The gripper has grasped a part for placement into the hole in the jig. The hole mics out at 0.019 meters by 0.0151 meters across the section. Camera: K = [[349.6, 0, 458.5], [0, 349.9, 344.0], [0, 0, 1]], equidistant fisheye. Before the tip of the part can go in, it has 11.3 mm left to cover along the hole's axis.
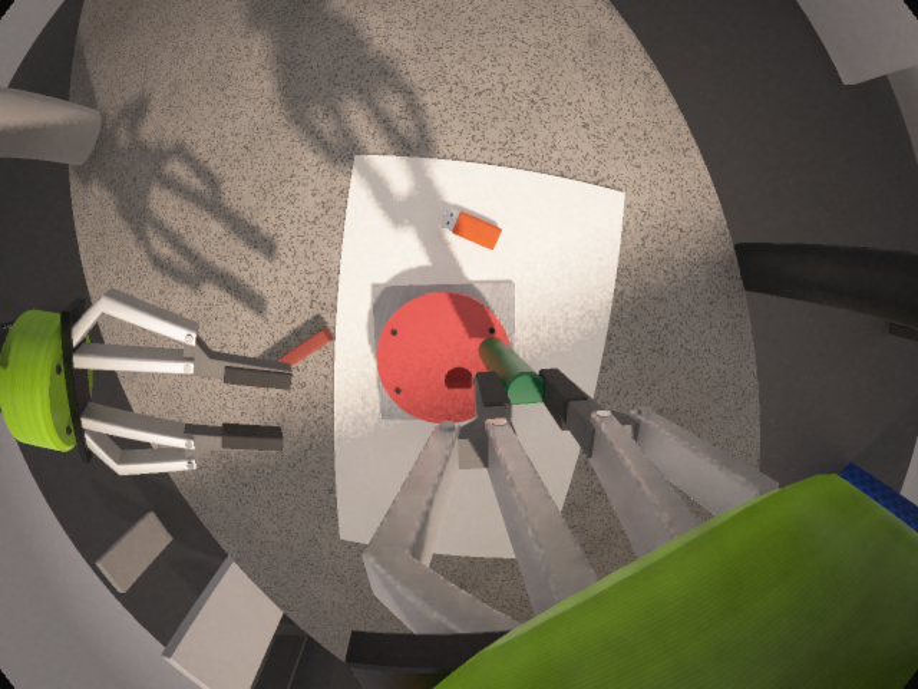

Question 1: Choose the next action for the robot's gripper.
Tilt the part's tail end 5° left, pivoting on its tip. Shift the part 24.5 mm left and 19.0 mm to the far side. Then slide it straight in.
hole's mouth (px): (458, 380)
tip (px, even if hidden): (492, 350)
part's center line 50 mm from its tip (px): (510, 373)
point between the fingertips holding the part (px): (518, 383)
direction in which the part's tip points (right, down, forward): [-0.08, -0.21, 0.97]
